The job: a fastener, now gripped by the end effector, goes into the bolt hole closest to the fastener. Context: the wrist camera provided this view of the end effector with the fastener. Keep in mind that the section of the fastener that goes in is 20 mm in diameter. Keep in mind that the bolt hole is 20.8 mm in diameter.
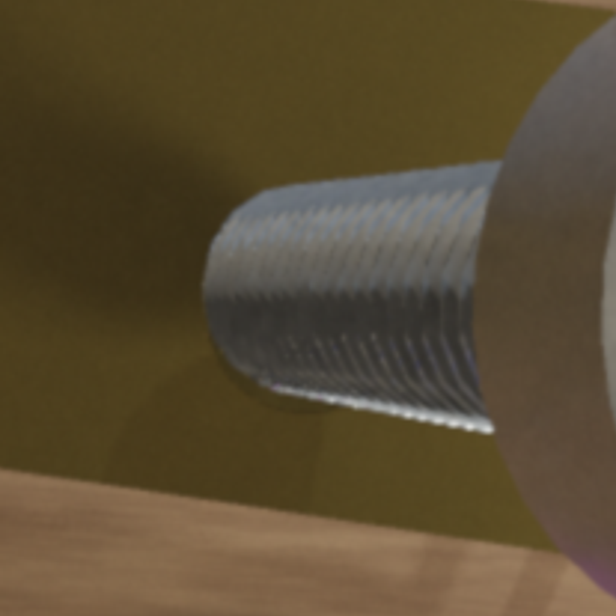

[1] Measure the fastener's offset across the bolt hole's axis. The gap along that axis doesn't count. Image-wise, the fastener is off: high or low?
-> High
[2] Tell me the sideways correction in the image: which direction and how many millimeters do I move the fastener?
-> Right, 1 mm
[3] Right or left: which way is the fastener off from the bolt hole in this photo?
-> It's off to the left.
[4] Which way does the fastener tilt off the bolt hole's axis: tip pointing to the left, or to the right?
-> left
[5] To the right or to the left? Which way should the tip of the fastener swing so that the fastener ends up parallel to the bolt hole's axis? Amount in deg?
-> right, 19°
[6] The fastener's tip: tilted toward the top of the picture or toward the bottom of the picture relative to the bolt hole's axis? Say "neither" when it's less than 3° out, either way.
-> neither
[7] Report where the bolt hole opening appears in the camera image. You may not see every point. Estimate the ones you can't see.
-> [306, 311]
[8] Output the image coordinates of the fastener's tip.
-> [297, 290]
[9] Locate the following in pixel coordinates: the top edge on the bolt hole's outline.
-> [306, 209]
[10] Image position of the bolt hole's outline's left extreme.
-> [204, 311]
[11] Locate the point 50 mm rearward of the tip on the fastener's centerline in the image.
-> [535, 298]
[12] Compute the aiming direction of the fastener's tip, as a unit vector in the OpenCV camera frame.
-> [-0.27, -0.01, 0.96]
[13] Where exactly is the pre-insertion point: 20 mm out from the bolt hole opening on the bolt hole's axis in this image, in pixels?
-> [310, 319]
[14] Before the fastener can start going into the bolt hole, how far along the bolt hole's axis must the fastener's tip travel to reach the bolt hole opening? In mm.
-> Can't tell exactly from nearly end-on: about 8 to 29 mm. A look from the side would settle it.
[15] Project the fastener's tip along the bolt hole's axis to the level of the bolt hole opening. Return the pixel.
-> [296, 287]
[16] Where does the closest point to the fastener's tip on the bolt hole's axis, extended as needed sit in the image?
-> [308, 316]
